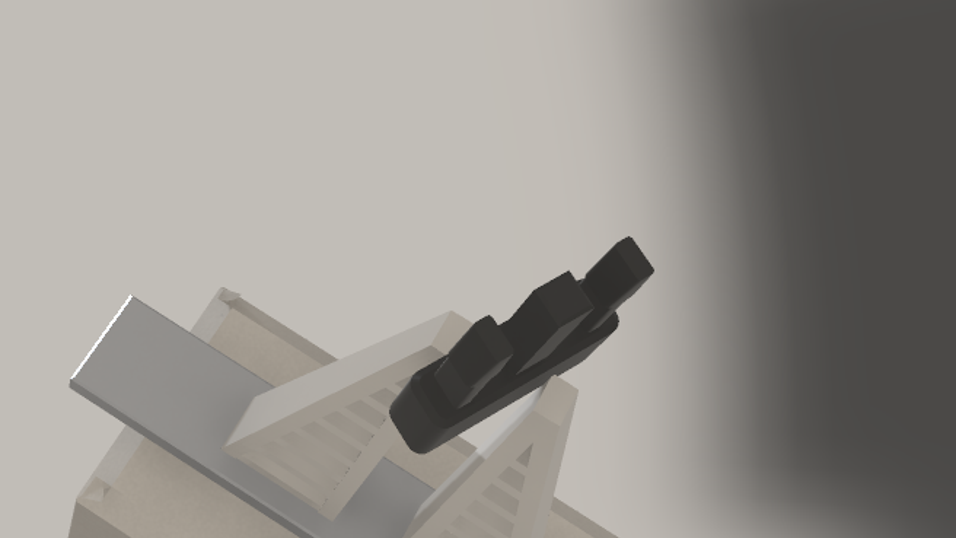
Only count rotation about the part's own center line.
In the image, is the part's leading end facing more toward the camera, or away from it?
Toward
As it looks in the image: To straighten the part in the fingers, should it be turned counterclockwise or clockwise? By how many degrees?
Counterclockwise, 28°
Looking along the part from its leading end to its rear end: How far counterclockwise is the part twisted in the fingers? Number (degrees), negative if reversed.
-28
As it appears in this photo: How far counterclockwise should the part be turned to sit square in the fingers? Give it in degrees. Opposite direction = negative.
28
